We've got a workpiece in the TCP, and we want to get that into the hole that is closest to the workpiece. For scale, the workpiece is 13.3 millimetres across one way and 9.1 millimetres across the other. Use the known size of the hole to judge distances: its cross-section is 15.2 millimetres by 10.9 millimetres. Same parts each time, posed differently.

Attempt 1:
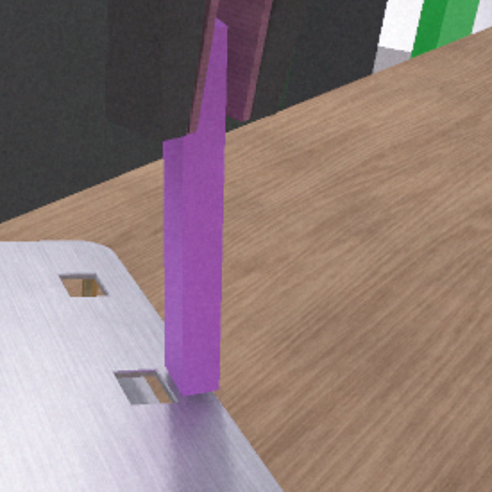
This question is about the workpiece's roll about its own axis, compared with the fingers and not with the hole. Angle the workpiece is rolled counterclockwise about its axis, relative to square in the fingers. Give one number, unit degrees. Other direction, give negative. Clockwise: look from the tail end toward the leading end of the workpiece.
-27.6
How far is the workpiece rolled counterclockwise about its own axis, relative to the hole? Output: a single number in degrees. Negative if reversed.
-0.5
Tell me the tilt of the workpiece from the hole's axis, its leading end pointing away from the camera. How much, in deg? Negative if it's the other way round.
5.7
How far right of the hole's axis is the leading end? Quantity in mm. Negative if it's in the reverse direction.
11
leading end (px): (191, 379)
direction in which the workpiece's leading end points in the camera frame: [0.08, 0.86, 0.51]

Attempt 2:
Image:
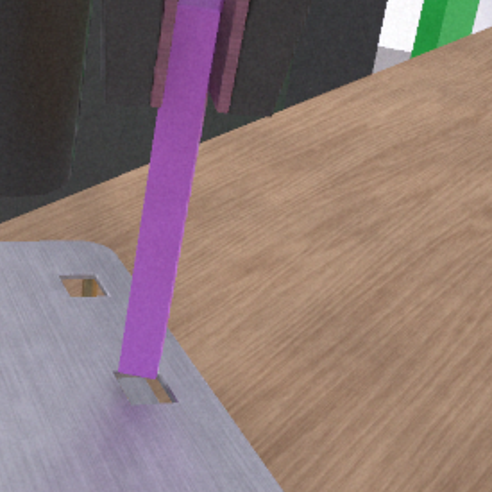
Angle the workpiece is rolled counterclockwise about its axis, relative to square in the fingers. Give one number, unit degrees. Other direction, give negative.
-12.7
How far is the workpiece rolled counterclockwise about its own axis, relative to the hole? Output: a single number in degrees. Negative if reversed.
-25.2
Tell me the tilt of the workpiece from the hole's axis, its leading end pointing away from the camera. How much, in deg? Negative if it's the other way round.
4.7
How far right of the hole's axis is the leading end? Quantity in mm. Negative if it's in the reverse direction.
-2
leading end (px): (140, 362)
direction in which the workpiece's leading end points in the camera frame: [-0.08, 0.85, 0.52]
